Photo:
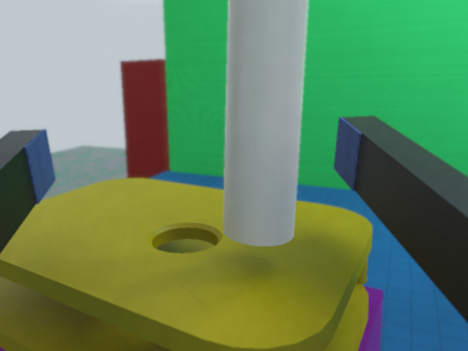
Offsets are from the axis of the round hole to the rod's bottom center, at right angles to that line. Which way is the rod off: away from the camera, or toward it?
toward
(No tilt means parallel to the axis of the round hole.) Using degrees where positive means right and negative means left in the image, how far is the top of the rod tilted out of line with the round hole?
2°
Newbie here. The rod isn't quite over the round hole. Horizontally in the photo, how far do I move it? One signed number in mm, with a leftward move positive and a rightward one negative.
+22 mm
